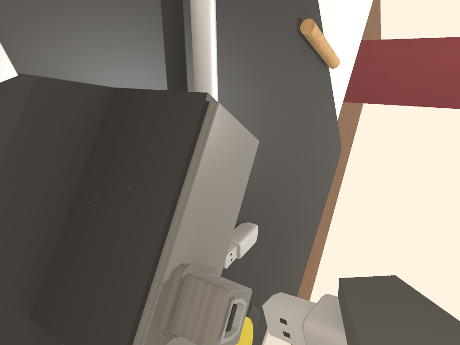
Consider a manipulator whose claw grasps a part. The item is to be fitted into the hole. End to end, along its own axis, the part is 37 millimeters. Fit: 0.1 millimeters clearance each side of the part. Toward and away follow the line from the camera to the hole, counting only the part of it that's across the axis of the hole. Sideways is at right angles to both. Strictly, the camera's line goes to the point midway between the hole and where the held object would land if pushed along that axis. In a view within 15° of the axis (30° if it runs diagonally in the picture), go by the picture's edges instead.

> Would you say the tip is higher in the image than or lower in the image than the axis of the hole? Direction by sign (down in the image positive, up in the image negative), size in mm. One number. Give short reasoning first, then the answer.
Tip at [274, 310], hole at [234, 319]
Gap along the axis ≈ 8.4 mm
Pushed straight in, it lands at [244, 298]
Its miss has a component of 23.4 px up in the image
Scale that way ≈ 4.26 px/mm
Offset = 23.4 / 4.26 = 5.5 mm
So: -5.5
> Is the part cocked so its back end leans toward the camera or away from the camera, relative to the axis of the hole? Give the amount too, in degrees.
toward, 18 degrees
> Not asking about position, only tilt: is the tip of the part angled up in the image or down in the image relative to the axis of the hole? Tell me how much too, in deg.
down, 2 degrees
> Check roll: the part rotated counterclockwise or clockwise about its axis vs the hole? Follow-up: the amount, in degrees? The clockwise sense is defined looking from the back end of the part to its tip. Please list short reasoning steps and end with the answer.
Across its tip, its midline runs from [265, 320] to [282, 301]
Matched to the hole, that would run from [264, 310] to [282, 310]
So it's rolled about 36° counterclockwise
So: counterclockwise, 36 degrees
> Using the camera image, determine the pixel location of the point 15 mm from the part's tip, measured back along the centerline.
[331, 331]
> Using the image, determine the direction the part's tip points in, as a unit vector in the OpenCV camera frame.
[-0.70, 0.02, 0.71]
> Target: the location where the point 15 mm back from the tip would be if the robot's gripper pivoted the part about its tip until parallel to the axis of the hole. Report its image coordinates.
[336, 336]
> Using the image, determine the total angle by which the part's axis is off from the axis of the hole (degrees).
18 degrees
